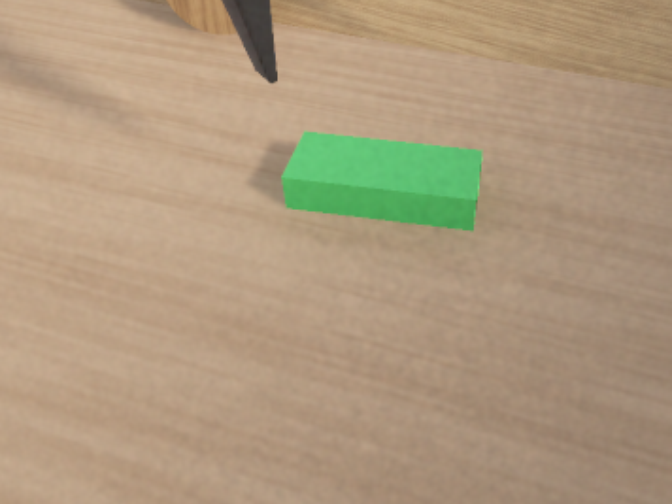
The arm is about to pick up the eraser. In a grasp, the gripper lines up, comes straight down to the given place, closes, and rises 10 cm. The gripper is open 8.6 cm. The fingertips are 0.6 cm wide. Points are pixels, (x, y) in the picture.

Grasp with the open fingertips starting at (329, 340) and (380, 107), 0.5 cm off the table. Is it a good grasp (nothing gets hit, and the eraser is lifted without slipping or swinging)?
Yes.
